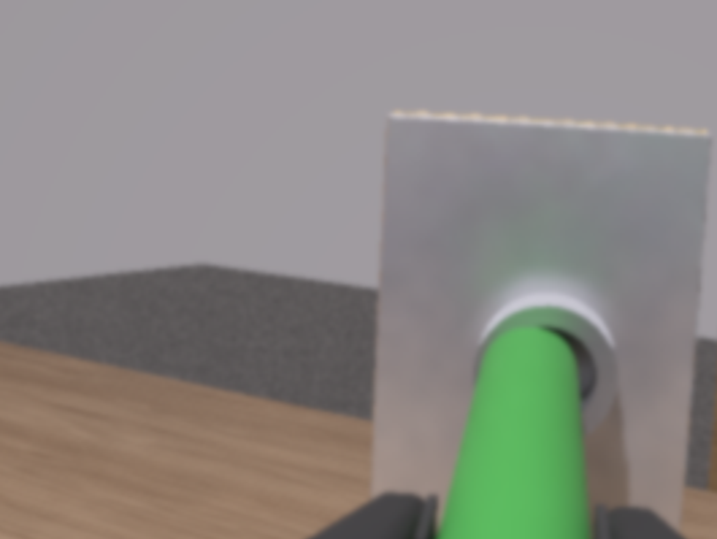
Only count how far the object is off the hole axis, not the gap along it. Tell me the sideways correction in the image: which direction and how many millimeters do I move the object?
Right, 3 mm
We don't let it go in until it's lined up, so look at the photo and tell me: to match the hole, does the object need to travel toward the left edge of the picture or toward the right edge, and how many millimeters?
Toward the right edge, 3 mm
